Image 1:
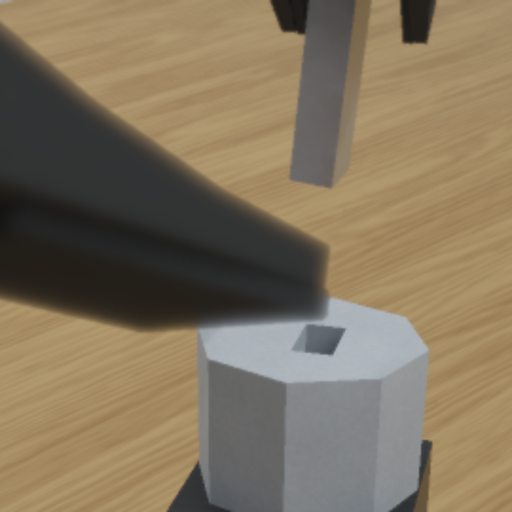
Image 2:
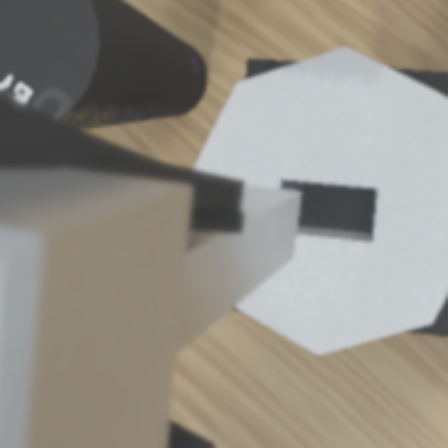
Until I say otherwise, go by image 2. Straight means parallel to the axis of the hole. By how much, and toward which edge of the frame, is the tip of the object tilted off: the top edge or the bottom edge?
5.0° toward the top edge
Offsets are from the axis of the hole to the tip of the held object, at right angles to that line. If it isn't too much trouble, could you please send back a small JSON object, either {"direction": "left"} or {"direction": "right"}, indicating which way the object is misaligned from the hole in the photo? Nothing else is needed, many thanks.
{"direction": "left"}
